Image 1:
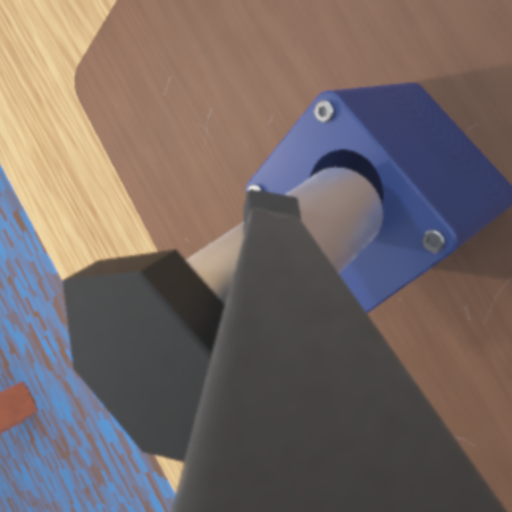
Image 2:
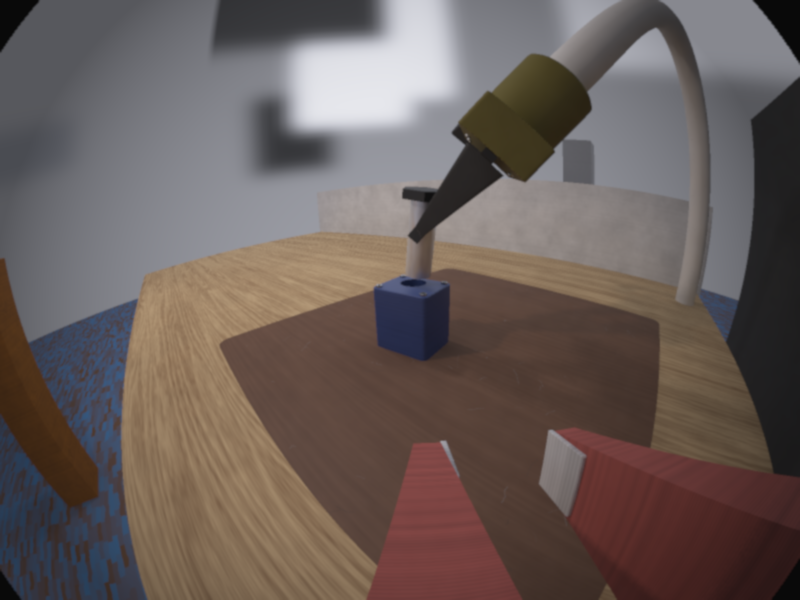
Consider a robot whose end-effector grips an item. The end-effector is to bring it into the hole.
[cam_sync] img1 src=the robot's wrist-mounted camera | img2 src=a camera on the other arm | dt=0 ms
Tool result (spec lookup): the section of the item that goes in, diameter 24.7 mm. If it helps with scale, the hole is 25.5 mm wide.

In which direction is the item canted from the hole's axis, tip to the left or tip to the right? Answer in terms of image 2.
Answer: left
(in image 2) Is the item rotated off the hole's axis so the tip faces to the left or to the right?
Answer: left
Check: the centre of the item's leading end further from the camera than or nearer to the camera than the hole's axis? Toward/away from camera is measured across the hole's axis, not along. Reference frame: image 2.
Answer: nearer
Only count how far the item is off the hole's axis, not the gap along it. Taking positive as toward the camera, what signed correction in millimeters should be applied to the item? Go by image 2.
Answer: -2.0 mm
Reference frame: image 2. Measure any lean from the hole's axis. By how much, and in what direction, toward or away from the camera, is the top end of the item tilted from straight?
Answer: 7° toward the camera
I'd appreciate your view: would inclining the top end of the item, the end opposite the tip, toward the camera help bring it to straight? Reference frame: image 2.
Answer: No
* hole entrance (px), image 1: (344, 191)
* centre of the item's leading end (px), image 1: (341, 209)
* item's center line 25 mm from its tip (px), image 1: (298, 244)
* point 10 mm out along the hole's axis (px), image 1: (326, 198)
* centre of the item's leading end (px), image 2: (418, 274)
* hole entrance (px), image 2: (413, 282)
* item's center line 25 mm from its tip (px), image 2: (420, 249)
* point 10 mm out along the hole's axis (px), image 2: (413, 272)
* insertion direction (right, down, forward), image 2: [0.04, 0.92, 0.38]
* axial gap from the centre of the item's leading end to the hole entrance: 9.3 mm
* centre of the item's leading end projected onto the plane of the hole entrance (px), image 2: (418, 283)
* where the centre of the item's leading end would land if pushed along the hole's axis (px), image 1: (356, 202)
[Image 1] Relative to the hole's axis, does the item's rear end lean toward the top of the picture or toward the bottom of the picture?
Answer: down
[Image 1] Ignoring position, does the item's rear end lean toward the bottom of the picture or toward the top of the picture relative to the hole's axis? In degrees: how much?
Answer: down, 9°
